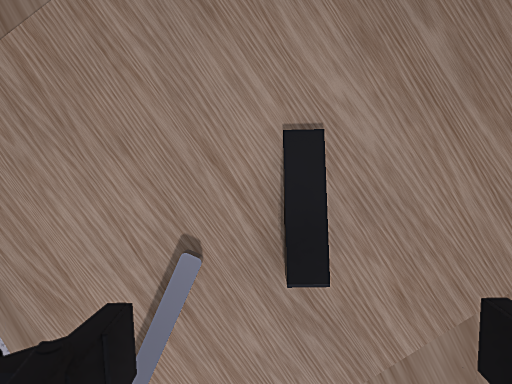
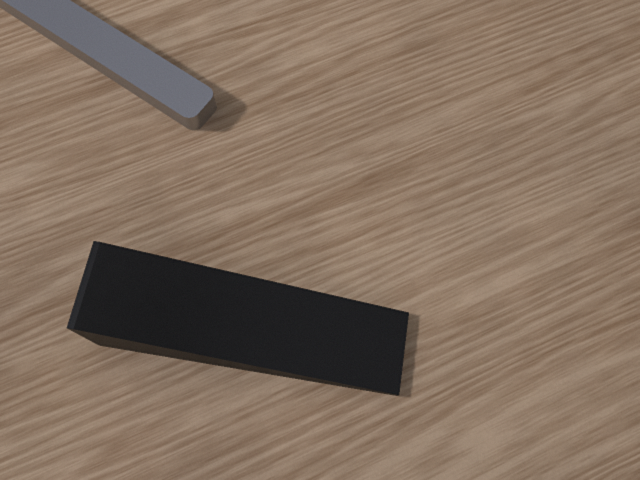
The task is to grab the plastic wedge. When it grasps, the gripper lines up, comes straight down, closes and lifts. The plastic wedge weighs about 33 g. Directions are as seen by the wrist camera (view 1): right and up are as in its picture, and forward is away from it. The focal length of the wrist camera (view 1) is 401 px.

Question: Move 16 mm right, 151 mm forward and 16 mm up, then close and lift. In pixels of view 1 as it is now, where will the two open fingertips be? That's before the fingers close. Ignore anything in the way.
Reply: (231, 227) and (372, 225)

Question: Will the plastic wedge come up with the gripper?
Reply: Yes.

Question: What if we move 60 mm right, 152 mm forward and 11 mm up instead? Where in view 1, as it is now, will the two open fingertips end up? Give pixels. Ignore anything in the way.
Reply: (300, 234) and (440, 232)

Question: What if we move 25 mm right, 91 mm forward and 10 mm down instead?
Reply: (241, 291) and (425, 288)

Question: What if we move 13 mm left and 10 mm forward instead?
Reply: (98, 326) and (411, 322)

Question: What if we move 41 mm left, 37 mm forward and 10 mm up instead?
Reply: (51, 272) and (302, 268)

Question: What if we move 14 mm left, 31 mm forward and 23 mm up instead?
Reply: (123, 236) and (386, 232)

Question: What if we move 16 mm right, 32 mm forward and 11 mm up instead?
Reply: (210, 272) and (472, 268)

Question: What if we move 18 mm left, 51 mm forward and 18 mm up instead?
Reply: (127, 243) and (356, 240)
